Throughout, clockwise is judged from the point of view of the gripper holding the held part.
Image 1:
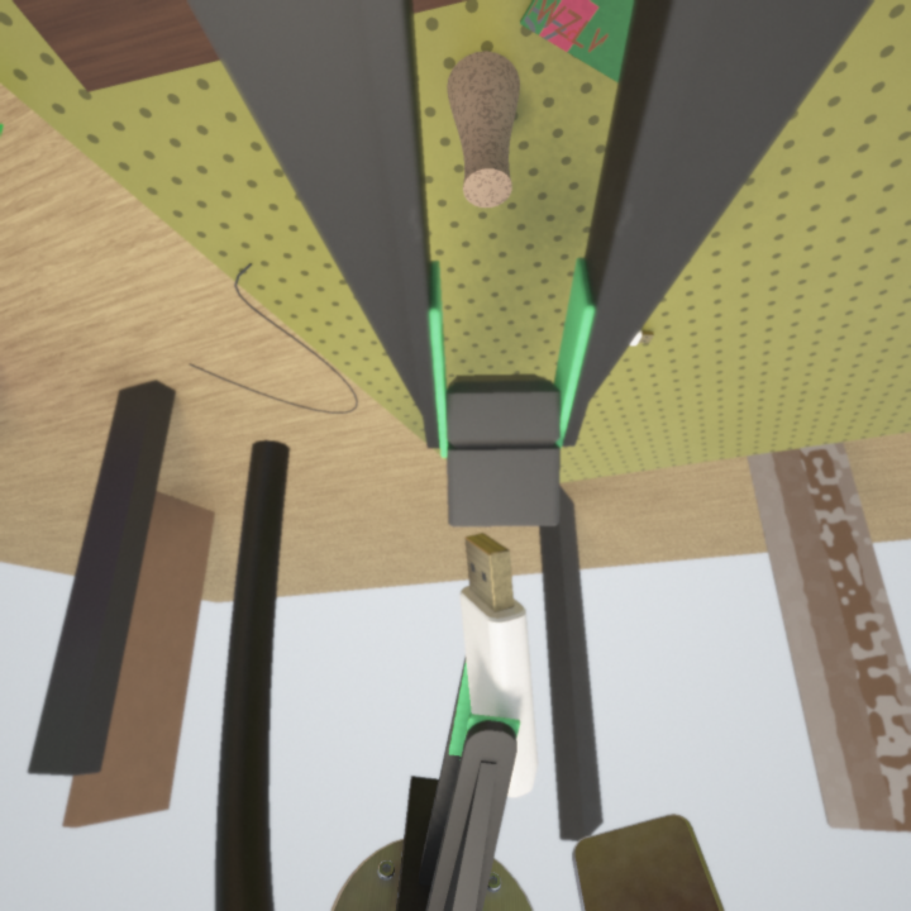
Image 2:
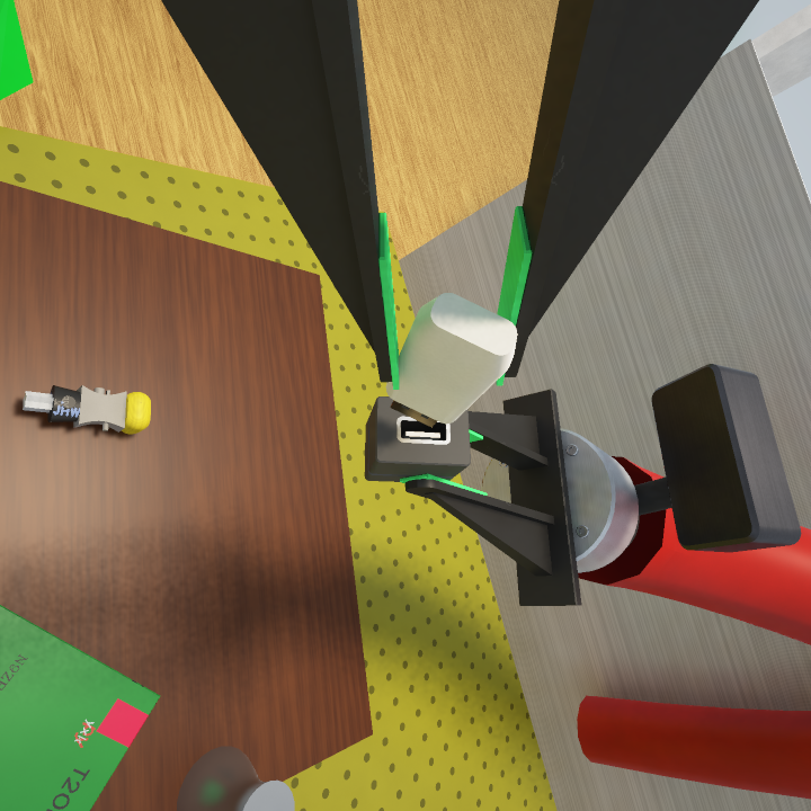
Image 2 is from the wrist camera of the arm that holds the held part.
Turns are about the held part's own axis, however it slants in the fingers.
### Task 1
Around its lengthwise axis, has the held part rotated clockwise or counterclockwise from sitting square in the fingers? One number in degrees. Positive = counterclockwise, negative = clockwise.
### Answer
-25

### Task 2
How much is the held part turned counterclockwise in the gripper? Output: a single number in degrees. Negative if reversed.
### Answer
-25
